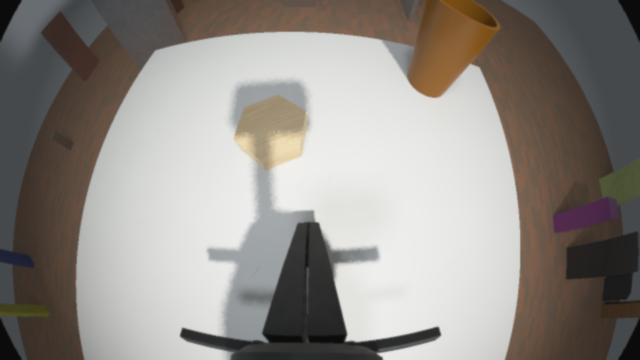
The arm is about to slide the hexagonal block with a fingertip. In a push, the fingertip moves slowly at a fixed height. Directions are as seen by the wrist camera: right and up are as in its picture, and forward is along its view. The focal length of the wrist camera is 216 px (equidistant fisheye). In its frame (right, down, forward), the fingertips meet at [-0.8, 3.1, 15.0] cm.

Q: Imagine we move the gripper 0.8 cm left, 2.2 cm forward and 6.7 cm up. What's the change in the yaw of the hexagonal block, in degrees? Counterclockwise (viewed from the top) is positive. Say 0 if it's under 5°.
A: 13

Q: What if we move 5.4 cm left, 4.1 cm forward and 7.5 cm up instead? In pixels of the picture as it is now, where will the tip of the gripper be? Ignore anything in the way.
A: [253, 132]
